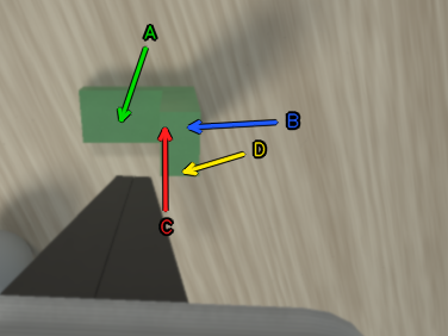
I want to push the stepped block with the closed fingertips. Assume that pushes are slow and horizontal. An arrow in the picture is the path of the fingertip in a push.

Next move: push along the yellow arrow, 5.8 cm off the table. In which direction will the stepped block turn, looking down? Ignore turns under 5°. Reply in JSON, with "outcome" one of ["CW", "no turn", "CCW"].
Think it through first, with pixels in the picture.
The push goes from (243, 154) to (185, 171).
In the picture, it goes mostly left.
The center of mass is at (158, 122). Projected to the push's height, it's at (156, 142).
The push's line passes below the center of mass.
Pushing left, below the center of mass, turns it clockwise.
Answer: {"outcome": "CW"}
